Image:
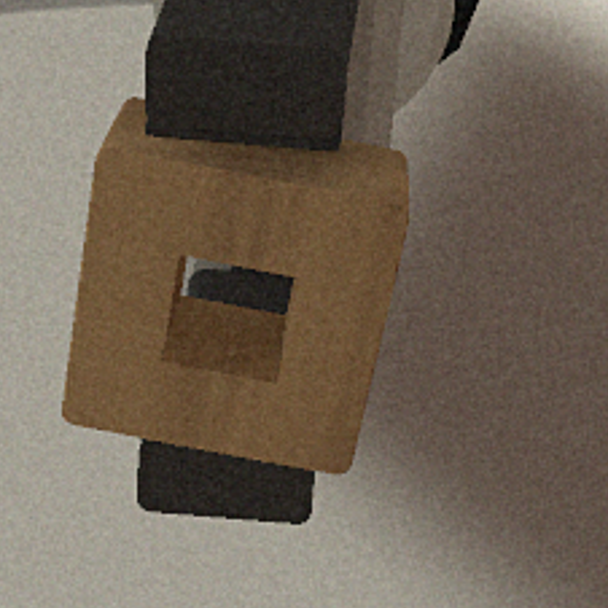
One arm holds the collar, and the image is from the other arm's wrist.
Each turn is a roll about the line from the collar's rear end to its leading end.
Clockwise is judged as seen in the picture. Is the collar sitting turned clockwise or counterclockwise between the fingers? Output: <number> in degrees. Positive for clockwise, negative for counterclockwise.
+7

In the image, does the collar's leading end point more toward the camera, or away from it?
Toward

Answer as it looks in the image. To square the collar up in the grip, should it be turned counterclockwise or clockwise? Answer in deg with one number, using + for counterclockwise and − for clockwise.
+7

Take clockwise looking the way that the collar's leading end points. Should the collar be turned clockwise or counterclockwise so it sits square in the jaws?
Clockwise

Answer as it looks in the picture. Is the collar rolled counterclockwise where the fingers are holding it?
No
